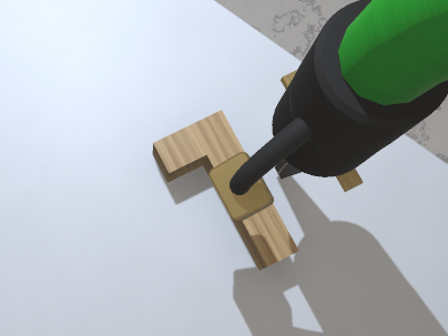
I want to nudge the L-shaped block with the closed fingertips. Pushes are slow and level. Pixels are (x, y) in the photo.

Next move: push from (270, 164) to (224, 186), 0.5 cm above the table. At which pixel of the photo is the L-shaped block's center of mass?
(227, 183)

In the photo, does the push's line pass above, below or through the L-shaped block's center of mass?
Through it

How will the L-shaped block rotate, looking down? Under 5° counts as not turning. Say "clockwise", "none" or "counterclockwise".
none
